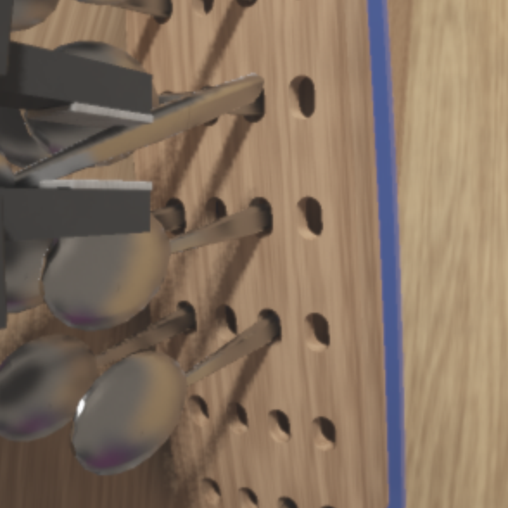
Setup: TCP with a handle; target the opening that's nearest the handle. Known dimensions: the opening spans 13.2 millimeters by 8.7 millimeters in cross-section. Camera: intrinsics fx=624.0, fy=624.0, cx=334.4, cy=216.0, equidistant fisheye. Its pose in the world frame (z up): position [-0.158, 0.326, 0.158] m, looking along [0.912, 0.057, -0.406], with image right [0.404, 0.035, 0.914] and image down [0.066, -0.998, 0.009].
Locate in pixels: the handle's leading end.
(259, 85)
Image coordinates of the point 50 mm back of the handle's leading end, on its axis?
(133, 134)
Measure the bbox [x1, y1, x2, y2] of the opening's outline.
[288, 75, 315, 119]
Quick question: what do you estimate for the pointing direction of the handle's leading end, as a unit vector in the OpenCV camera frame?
[0.38, -0.36, 0.85]
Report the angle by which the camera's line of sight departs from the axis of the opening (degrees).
27°
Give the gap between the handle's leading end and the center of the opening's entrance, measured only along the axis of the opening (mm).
25.0 mm
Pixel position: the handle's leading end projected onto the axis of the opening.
(258, 96)
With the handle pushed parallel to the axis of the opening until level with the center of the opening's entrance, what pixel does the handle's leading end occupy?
(302, 88)
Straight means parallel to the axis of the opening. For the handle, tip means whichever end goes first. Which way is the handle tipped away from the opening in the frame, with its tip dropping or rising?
rising
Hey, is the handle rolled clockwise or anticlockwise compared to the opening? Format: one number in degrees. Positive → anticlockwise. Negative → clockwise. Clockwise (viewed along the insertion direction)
-31
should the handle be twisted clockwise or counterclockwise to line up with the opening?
counterclockwise
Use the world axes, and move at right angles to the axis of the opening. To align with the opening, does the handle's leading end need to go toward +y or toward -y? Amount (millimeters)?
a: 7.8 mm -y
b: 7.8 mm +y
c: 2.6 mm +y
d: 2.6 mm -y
d
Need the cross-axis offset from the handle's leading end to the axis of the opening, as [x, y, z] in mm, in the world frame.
[0.6, -2.6, -0.4]
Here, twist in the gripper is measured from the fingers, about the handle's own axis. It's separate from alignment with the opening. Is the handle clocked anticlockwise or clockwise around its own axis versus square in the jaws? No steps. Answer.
clockwise
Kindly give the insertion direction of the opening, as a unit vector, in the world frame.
[0.97, 0.22, 0.00]
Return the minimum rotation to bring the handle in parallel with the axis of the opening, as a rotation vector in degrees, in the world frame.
[0, 0, -12]
